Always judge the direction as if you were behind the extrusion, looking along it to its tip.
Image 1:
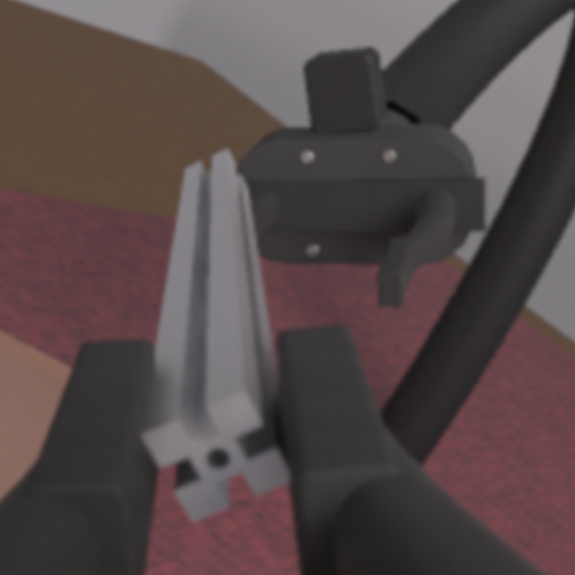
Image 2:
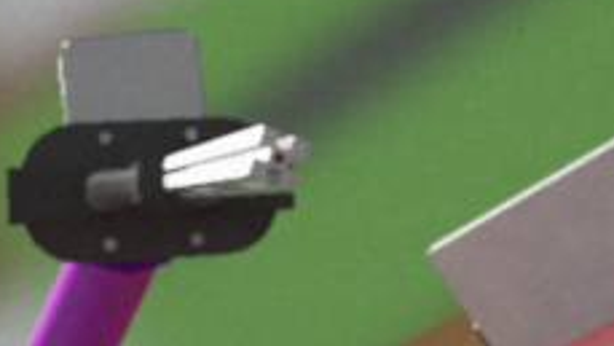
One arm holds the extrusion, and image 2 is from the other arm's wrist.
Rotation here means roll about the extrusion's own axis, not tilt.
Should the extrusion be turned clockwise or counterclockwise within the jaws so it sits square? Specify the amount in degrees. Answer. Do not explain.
21.7° clockwise

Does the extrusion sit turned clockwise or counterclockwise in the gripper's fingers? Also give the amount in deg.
21.7° counterclockwise
